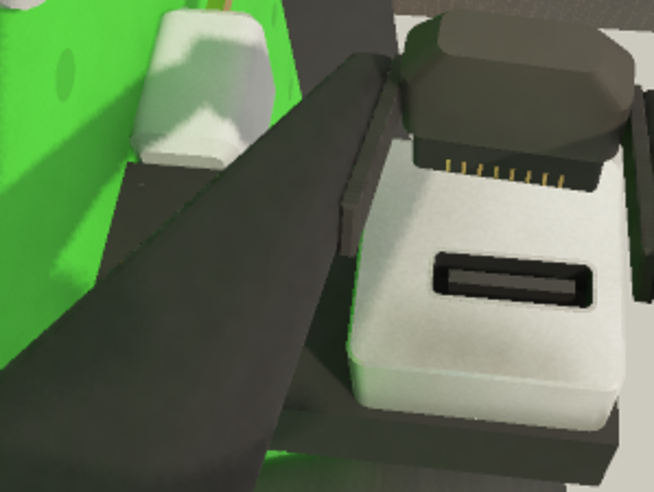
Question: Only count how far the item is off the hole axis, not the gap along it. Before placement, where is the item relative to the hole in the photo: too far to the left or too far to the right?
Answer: It's too far to the left.
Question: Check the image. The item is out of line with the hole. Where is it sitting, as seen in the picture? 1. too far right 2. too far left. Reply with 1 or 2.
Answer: 2
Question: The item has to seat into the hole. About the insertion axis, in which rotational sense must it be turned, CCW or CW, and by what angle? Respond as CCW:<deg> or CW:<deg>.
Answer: CCW:4
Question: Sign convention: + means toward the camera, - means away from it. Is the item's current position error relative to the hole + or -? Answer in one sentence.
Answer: The error is -.
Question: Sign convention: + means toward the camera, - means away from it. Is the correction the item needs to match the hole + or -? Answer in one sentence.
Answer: The correction is +.
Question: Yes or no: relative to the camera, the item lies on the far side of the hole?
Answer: Yes
